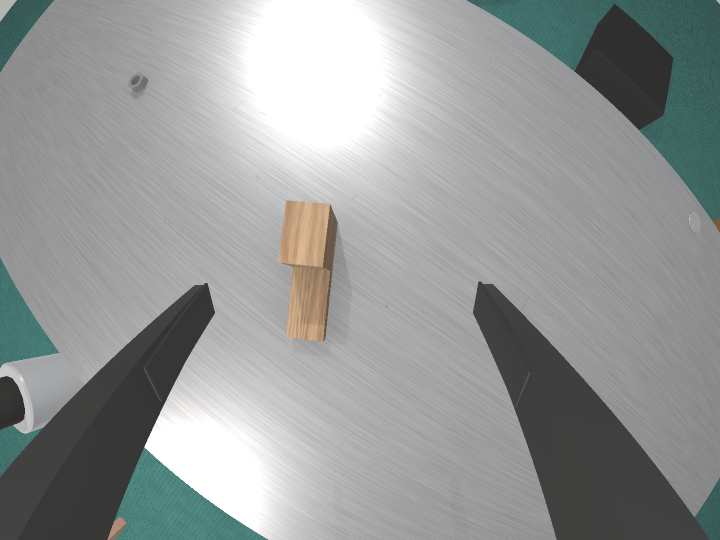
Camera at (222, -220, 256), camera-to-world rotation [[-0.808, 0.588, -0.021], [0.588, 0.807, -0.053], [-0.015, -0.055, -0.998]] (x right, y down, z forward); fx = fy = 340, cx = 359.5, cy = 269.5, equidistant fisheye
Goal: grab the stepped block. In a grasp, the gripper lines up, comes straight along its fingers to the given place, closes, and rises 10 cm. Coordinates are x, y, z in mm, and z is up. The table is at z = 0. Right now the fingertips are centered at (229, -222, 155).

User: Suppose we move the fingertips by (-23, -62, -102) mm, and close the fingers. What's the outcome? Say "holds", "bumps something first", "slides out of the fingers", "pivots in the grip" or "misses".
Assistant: slides out of the fingers
